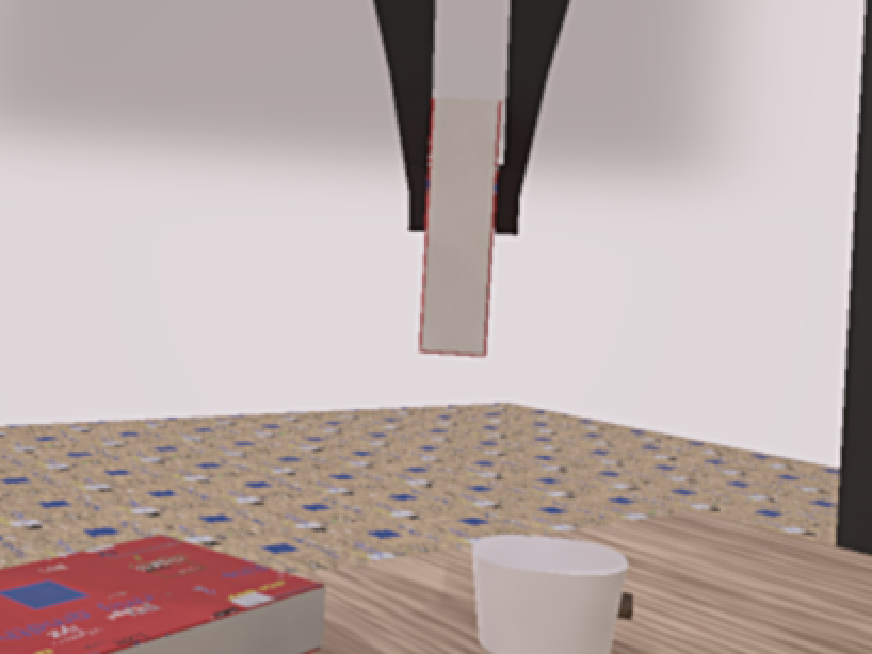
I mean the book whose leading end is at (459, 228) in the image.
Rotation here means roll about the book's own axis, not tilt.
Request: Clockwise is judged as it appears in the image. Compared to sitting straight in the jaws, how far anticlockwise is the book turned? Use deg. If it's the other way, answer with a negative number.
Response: -1
